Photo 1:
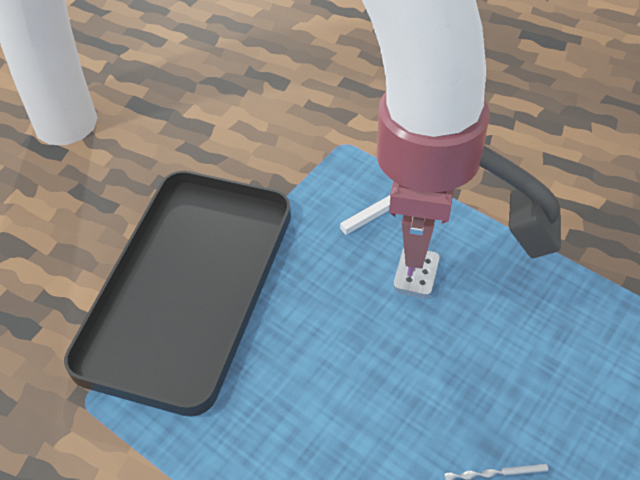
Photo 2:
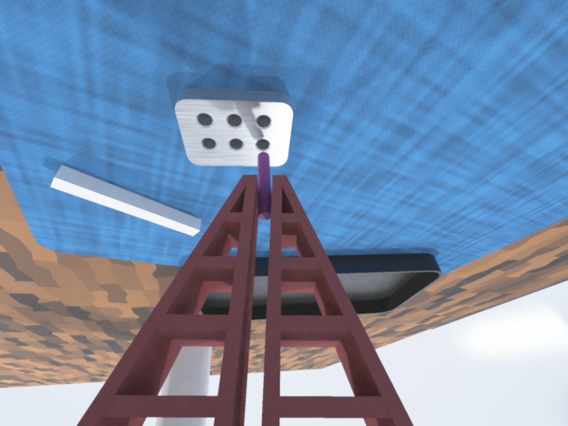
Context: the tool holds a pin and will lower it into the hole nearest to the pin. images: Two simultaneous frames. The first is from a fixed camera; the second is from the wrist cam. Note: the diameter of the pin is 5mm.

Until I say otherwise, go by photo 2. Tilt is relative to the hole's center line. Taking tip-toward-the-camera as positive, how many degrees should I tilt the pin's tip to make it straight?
2 degrees
